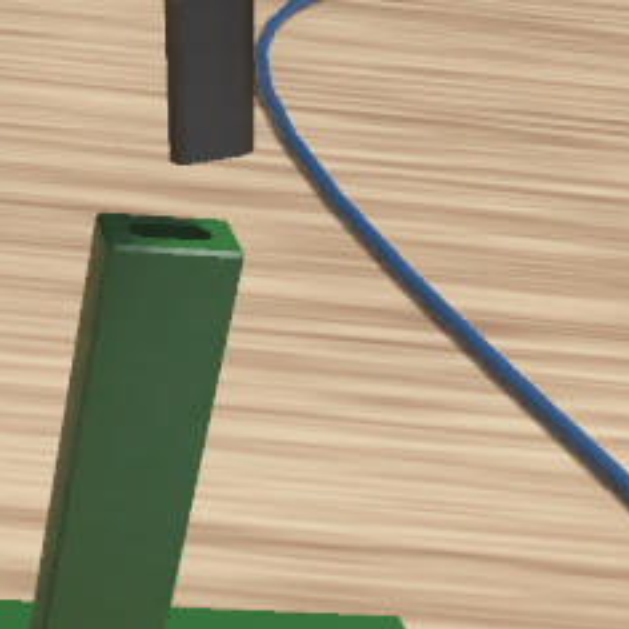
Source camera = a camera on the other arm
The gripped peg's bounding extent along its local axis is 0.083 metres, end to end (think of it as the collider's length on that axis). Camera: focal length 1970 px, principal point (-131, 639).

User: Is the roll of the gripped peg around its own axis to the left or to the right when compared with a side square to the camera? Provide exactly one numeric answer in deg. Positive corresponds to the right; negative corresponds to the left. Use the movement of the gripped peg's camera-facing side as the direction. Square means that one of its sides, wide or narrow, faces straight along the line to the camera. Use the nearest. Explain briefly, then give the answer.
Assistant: Across its tip, its midline runs from (169, 159) to (253, 145)
Square to the camera, that would run from (168, 154) to (254, 150)
So it's rolled about 12° to the right
So: 12
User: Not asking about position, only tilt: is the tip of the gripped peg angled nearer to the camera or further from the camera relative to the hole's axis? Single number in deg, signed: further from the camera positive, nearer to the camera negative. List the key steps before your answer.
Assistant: If it were straight, the gripped peg would be seen about 70° from end-on
It's seen about 59° from end-on
Its tail end leans 70 - 59 = 11° nearer to the camera, so its tip points further from the camera
So: 11
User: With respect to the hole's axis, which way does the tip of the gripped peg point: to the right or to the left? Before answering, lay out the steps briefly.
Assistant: Tip at (211, 152)
10 mm back along its center line: (210, 50)
If it were straight, that would be at (232, 41)
The difference has a component of 20.9 px to the left
At about 11.7 px/mm, that's 20.9 / 11.7 = 1.8 mm
Its tail end leans asin(1.8 / 10) = 10° that way, so its tip points to the right
So: Right
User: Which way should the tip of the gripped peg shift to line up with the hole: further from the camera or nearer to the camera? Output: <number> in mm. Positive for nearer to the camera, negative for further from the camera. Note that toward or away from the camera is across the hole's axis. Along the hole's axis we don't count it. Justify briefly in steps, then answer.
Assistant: Tip at (211, 152), hole at (170, 231)
Gap along the axis ≈ 7.7 mm
Pushed straight in, it lands at (196, 232)
Its miss has a component of 3.5 px further from the camera
Scale that way ≈ 4.27 px/mm
Offset = 3.5 / 4.27 = 0.8 mm
So: 0.8
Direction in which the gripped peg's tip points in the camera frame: [0.13, 0.71, 0.70]
